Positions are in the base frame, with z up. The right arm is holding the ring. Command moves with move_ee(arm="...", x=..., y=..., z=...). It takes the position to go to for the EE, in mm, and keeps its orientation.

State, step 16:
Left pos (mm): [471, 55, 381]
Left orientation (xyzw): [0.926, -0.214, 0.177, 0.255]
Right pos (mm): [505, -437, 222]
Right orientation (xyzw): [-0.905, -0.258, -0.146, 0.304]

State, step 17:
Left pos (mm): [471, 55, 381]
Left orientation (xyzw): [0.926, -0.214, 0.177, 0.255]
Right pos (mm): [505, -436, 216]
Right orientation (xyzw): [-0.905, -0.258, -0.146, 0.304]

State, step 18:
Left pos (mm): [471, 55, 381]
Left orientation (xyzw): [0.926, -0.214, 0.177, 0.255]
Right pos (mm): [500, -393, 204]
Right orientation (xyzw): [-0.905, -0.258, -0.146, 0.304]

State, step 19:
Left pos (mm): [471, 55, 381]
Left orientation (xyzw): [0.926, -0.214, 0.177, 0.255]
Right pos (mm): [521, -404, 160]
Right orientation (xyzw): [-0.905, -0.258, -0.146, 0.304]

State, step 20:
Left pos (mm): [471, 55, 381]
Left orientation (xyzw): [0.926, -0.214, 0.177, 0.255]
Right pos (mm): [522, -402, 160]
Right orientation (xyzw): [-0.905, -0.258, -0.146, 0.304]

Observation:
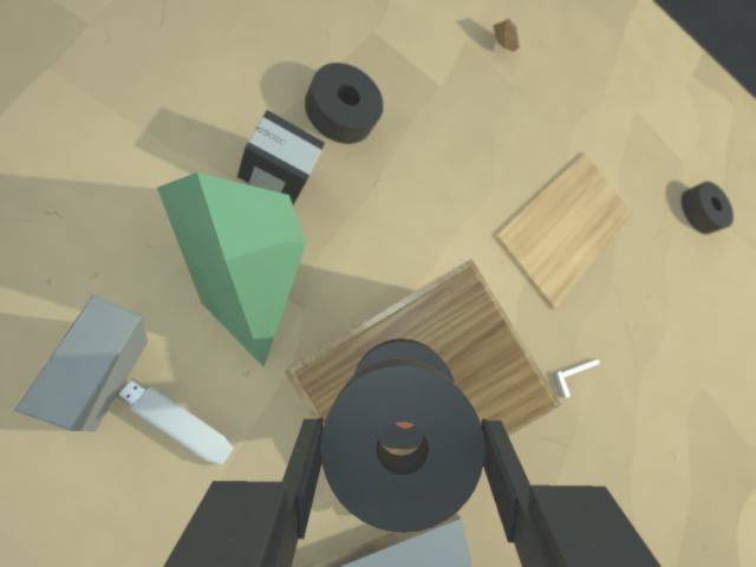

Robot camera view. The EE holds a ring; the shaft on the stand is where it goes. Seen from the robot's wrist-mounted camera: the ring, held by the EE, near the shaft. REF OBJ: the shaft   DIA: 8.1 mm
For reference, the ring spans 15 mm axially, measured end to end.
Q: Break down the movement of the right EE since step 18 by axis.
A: [22, -9, -44]
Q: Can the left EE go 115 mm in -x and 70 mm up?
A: move_ee(arm="left", x=356, y=55, z=451)
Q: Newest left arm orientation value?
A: [0.926, -0.214, 0.177, 0.255]
